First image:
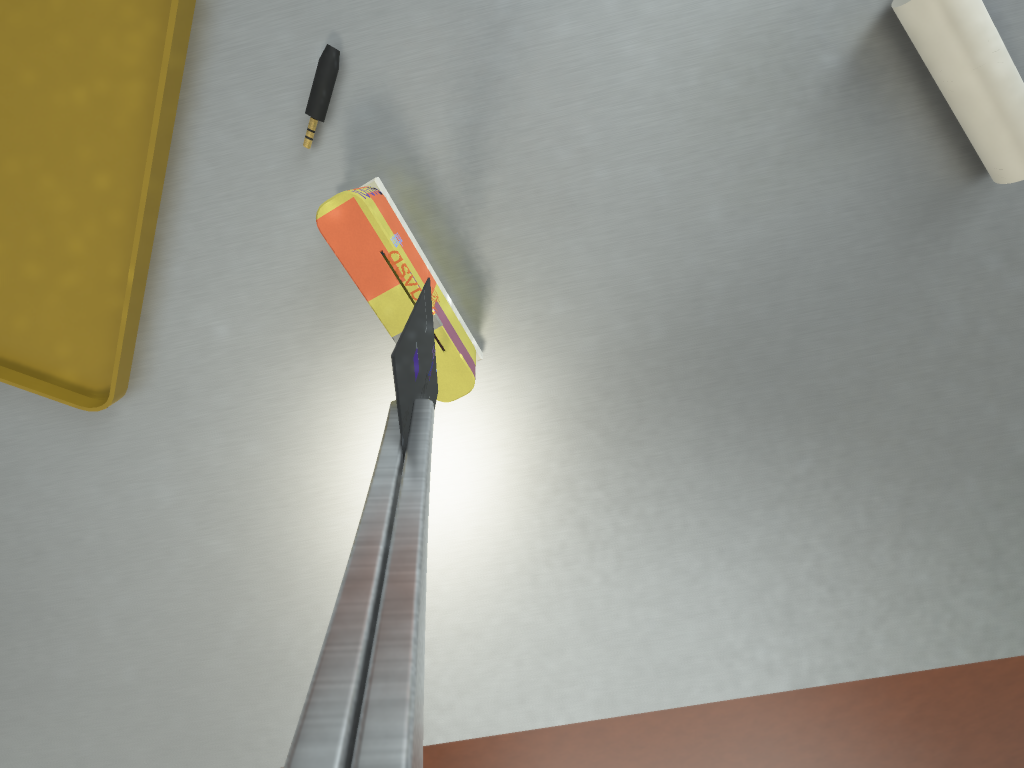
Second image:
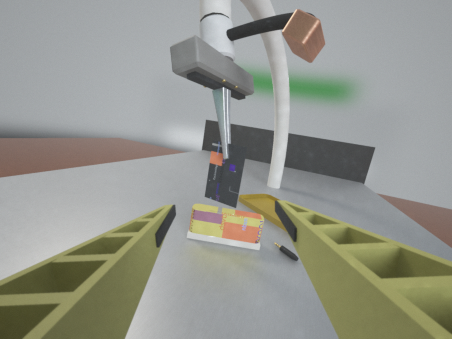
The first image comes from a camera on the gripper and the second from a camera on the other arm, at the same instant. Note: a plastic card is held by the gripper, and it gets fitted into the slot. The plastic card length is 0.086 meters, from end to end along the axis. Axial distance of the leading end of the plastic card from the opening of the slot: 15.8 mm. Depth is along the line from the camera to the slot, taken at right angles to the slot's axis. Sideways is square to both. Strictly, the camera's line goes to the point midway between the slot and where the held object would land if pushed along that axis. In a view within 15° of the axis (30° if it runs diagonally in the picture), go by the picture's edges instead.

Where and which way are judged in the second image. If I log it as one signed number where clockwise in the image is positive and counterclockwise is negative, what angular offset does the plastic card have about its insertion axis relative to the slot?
28°
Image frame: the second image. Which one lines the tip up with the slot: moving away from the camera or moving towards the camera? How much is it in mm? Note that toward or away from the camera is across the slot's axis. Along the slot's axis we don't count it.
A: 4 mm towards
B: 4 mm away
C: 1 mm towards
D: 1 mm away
B
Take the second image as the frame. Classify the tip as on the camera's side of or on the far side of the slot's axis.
camera's side
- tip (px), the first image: (433,337)
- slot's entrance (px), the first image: (414,304)
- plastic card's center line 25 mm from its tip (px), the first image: (427,359)
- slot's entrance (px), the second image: (227,213)
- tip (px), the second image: (219,202)
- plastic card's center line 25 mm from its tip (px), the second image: (222,185)
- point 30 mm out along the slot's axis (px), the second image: (231,193)
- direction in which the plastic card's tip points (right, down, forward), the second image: [-0.16, 0.96, 0.21]
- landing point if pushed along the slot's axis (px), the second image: (218,212)
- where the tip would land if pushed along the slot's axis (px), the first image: (436,326)
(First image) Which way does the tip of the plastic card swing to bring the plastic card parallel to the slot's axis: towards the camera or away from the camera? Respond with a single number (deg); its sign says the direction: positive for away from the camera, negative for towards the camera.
0
